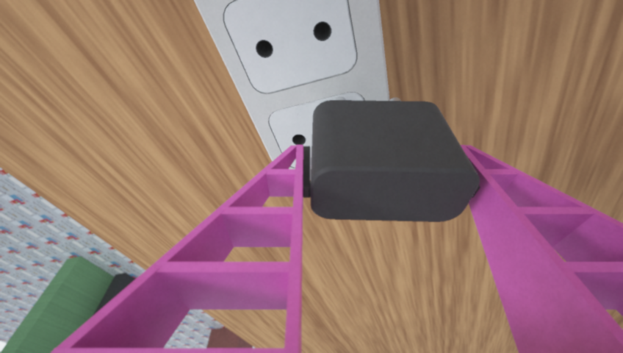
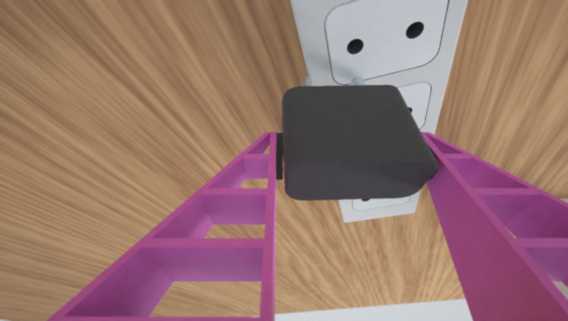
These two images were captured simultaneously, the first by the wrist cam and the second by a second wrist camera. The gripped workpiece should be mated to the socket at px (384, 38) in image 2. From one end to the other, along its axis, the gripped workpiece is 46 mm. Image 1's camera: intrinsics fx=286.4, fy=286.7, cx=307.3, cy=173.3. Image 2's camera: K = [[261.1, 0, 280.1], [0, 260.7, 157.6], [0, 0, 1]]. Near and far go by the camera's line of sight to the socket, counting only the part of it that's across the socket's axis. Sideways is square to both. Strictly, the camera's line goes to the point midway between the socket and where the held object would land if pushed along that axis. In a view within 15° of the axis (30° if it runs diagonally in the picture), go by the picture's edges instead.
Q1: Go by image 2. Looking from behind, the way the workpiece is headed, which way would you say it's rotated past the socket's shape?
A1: Clockwise.

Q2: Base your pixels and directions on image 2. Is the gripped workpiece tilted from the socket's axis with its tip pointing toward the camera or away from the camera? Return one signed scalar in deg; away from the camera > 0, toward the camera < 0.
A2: 0

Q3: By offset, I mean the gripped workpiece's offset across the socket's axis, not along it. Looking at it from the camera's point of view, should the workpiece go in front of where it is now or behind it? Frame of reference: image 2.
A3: front

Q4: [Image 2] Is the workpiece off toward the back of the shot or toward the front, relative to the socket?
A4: Toward the back
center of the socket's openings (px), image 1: [321, 134]
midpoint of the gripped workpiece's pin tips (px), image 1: [367, 101]
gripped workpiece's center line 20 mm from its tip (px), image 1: [375, 134]
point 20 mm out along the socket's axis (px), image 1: [322, 168]
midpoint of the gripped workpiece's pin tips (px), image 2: [331, 80]
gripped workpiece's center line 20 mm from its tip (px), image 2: [340, 116]
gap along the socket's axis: 1 mm
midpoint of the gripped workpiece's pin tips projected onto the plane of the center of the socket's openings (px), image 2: [330, 78]
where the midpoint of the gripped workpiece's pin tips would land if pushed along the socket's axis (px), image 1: [366, 100]
